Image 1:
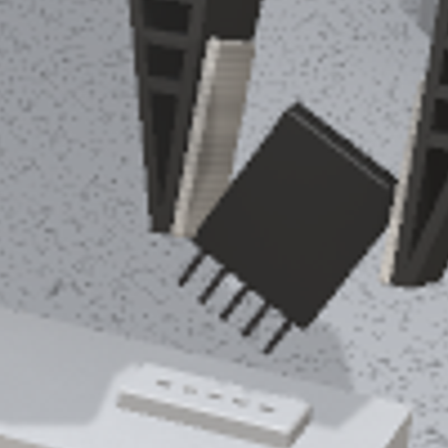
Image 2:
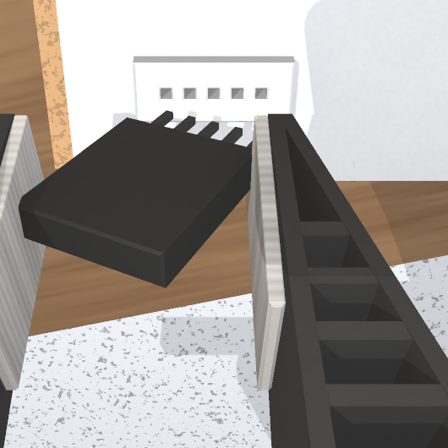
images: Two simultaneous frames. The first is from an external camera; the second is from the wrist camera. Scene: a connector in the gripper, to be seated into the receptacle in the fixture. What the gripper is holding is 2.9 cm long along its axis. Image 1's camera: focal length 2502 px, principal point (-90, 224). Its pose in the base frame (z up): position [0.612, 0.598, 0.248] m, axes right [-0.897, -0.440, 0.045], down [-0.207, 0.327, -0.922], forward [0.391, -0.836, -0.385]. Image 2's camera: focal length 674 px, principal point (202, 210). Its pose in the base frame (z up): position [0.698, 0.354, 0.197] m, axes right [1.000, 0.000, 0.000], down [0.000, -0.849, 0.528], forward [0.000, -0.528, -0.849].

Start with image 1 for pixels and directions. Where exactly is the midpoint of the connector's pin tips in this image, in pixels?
(222, 318)
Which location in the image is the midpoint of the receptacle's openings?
(215, 395)
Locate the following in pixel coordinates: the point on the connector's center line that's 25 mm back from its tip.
(333, 173)
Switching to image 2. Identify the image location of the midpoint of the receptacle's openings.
(213, 94)
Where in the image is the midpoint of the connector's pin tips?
(215, 125)
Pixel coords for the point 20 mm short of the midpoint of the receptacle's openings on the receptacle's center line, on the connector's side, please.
(215, 156)
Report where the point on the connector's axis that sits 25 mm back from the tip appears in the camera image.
(107, 224)
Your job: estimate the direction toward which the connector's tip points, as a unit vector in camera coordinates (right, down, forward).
[0.47, -0.51, 0.72]
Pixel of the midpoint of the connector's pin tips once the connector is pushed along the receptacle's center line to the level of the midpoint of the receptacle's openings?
(214, 93)
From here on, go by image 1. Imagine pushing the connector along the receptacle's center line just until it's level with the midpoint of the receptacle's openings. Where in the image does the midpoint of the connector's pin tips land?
(214, 395)
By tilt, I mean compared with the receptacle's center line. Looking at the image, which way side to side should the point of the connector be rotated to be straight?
Right
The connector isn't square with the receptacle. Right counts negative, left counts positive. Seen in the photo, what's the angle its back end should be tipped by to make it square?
28°
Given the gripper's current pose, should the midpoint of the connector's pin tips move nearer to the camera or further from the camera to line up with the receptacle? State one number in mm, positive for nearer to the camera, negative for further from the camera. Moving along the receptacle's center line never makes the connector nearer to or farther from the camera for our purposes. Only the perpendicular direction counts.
0.0
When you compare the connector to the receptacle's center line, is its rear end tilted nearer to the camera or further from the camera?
nearer
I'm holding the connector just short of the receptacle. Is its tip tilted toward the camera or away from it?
Away from the camera.
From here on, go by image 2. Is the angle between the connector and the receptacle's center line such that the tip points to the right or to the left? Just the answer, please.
right
